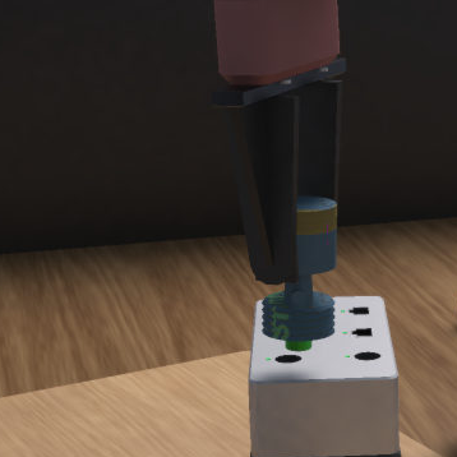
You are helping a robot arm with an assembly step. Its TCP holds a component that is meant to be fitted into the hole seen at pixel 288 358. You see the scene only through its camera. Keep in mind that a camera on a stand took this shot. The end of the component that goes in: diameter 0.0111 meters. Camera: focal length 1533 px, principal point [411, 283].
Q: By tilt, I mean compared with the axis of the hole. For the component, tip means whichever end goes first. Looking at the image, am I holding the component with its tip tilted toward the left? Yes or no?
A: Yes
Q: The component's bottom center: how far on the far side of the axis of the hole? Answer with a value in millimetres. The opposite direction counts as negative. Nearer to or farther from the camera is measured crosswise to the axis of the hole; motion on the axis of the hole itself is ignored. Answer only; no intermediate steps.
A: -19
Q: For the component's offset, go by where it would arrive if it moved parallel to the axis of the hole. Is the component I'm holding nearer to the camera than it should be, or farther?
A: It's nearer than it should be.
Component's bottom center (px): [298, 347]
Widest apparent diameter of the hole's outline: 27 px
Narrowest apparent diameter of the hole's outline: 8 px
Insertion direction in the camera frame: [0.01, 0.96, 0.27]
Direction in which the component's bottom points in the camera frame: [-0.02, 0.96, 0.26]
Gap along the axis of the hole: 11 mm
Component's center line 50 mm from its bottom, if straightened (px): [294, 231]
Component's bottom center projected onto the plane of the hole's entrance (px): [299, 372]
